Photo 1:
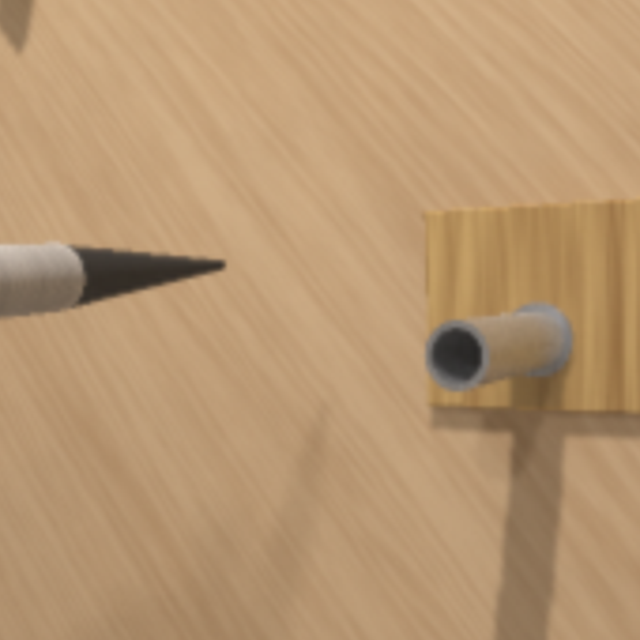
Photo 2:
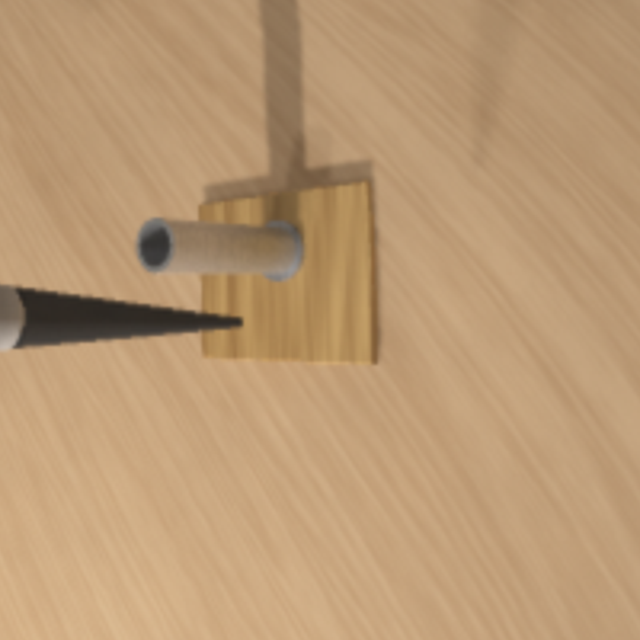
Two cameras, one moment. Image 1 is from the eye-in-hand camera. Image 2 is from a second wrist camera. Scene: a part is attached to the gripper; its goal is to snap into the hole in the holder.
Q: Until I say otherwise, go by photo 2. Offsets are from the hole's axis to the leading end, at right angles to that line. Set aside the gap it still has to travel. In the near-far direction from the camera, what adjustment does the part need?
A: Move it farther from the camera.
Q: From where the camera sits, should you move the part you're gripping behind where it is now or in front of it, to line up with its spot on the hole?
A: Behind
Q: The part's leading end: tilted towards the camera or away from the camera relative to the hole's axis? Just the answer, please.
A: towards
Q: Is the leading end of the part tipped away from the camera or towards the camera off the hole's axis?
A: towards
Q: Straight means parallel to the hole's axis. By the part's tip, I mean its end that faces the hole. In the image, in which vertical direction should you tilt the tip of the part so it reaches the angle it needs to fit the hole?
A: Up
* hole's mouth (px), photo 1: [456, 356]
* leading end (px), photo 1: [221, 265]
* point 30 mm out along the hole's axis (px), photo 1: [384, 369]
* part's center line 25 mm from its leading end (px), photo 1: [149, 270]
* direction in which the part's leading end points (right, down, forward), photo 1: [0.55, -0.04, 0.84]
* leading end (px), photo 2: [240, 322]
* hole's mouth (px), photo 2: [154, 245]
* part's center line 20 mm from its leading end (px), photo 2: [157, 320]
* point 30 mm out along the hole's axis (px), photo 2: [56, 241]
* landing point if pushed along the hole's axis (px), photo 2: [295, 319]
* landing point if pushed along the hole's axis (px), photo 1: [274, 265]
